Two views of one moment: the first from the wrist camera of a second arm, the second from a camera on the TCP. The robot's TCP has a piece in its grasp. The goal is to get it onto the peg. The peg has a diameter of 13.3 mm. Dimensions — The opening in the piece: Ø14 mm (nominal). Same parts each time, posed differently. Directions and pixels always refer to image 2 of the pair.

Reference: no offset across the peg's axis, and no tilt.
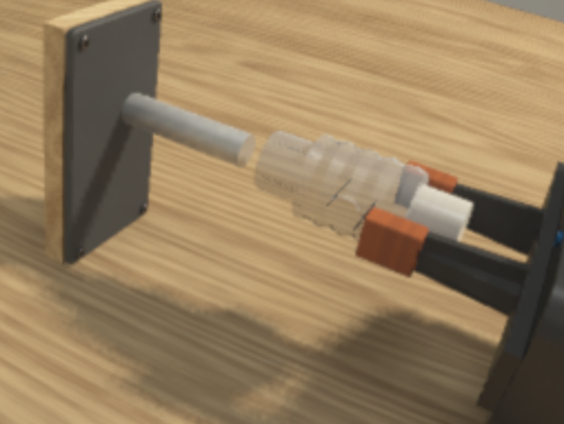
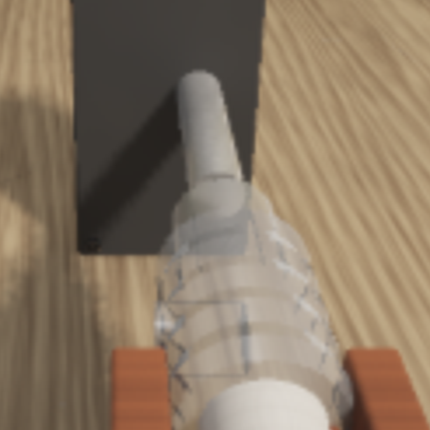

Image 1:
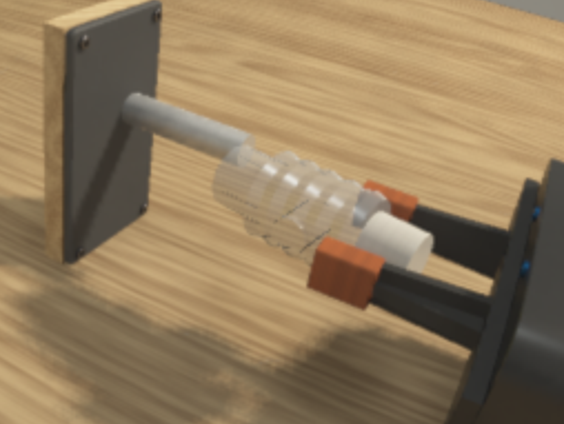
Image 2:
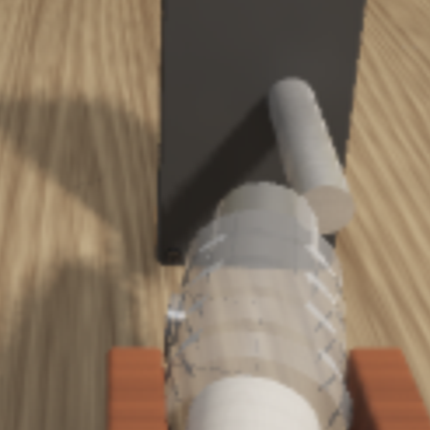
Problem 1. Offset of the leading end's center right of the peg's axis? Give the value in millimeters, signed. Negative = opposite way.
-14

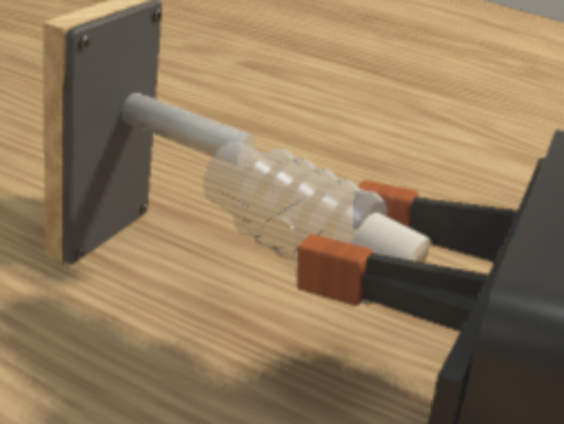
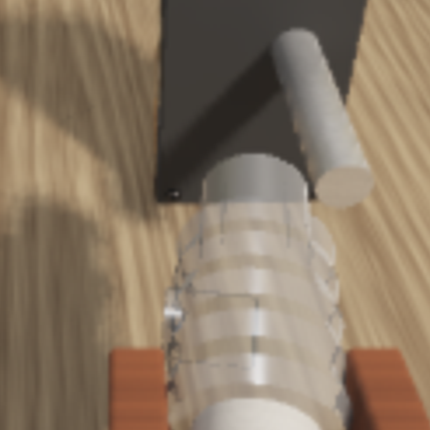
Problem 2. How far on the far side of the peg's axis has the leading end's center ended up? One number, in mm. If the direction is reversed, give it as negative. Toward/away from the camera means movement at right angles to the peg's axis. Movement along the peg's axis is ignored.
-8
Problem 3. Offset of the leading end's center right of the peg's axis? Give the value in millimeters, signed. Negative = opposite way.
-19
